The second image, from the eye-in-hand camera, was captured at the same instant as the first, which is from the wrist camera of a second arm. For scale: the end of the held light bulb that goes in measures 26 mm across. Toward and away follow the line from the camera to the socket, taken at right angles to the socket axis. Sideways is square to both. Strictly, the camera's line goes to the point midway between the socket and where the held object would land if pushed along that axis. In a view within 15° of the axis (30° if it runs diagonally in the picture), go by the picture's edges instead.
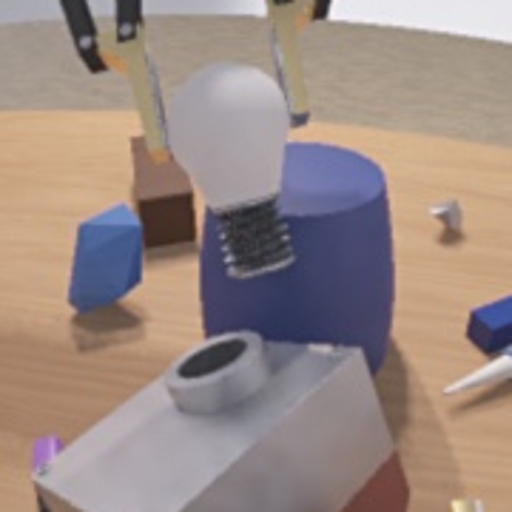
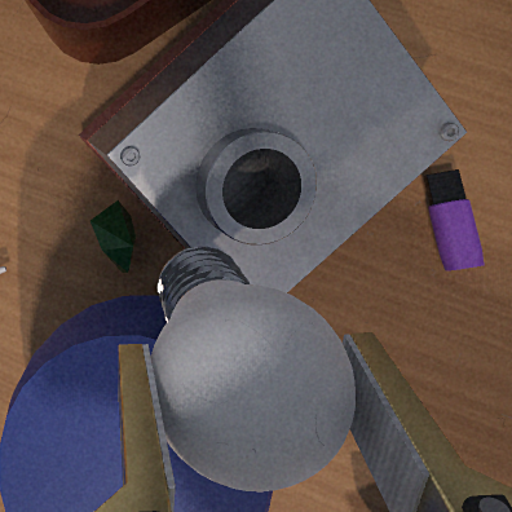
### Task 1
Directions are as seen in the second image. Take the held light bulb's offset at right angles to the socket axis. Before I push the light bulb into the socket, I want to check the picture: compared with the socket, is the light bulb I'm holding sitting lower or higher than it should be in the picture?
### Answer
lower
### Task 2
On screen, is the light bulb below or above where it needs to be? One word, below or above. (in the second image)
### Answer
below
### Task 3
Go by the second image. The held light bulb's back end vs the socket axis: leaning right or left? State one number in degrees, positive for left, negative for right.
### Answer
5.6
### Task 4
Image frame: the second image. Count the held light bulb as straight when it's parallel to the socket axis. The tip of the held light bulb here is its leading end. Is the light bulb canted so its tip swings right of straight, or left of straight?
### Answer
Right
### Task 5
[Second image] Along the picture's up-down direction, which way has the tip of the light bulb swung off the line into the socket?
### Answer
Upward
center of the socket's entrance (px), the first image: (211, 358)
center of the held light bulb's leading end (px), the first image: (261, 267)
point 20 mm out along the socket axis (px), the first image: (189, 306)
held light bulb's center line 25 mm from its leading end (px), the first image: (245, 202)
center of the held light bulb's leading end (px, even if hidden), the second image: (198, 283)
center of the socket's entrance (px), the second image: (262, 189)
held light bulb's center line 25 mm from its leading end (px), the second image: (217, 322)
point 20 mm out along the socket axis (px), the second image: (289, 201)
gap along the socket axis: 17 mm
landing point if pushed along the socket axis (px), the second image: (182, 267)
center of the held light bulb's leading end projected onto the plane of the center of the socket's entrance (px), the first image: (277, 308)
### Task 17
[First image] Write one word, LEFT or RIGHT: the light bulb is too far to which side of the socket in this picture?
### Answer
RIGHT
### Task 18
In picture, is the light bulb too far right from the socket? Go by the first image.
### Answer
Yes
